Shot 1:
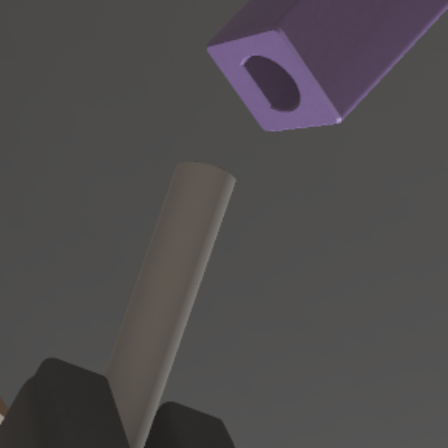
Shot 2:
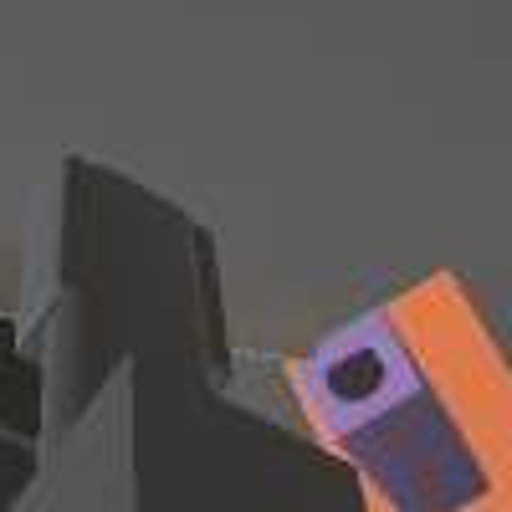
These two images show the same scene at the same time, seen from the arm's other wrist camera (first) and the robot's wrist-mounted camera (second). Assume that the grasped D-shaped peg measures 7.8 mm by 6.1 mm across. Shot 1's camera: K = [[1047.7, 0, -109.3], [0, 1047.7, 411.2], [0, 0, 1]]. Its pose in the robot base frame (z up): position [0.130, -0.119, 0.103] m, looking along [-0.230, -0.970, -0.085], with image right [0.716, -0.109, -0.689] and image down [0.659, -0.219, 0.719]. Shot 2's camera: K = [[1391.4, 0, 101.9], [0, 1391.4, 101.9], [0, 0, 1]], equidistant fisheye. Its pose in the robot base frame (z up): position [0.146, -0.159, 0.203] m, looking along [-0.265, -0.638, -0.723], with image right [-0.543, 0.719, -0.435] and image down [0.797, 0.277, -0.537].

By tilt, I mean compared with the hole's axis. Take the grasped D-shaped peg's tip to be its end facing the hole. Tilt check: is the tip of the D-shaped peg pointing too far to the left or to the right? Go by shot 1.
left
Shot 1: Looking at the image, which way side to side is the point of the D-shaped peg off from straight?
Left
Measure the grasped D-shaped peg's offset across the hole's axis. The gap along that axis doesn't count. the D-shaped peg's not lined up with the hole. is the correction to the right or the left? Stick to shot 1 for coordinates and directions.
to the left
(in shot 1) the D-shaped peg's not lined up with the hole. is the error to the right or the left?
to the right
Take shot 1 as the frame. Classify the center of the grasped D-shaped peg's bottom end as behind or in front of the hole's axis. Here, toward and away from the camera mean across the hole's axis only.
Behind
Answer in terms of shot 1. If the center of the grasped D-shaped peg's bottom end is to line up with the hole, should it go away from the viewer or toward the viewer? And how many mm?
3.4 mm toward
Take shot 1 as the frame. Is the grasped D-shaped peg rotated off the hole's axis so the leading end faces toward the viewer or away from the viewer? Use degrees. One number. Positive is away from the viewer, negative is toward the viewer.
-6
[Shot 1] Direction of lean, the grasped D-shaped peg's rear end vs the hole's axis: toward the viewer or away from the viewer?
Away
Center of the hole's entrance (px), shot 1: (269, 84)
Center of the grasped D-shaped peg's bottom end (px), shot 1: (206, 171)
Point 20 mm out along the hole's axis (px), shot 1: (166, 193)
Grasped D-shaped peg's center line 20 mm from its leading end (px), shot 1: (156, 316)
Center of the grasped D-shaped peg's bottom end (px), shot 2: (302, 333)
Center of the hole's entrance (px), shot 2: (355, 371)
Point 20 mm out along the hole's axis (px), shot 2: (311, 313)
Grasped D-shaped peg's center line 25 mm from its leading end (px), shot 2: (174, 312)
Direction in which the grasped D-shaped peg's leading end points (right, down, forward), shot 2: [0.73, 0.22, 0.65]
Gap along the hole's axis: 12.7 mm
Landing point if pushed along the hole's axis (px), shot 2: (330, 369)
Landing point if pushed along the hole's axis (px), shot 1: (270, 104)
